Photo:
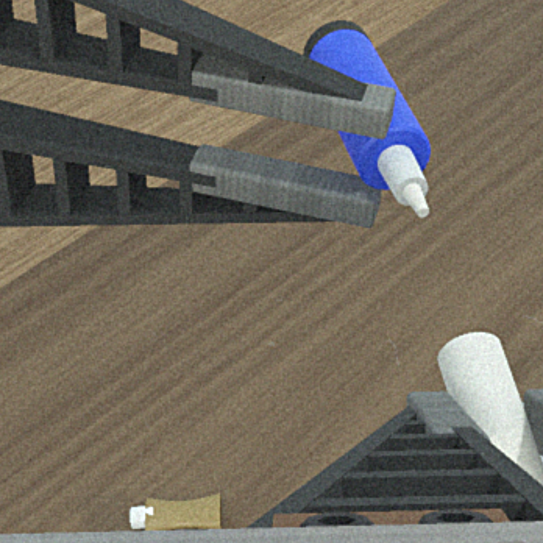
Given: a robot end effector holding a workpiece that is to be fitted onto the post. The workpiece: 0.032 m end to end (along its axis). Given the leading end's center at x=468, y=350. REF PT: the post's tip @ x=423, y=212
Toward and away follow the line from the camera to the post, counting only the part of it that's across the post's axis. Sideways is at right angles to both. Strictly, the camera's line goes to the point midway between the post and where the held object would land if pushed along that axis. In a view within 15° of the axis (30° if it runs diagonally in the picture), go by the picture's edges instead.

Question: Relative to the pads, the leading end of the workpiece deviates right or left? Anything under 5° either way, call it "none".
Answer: left
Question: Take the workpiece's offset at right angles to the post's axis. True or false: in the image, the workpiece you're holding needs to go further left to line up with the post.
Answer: False
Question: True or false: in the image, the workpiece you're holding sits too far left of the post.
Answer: True
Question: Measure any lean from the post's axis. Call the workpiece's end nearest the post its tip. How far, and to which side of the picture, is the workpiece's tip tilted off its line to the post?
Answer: 8° to the right
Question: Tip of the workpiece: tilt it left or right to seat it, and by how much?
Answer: Left by 8°
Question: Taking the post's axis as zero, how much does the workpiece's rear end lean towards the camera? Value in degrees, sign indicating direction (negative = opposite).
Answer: -8
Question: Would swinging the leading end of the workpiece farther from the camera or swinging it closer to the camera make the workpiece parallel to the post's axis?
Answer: farther
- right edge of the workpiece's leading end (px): x=498, y=338
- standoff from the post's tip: 34.8 mm
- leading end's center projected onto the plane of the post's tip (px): x=400, y=218
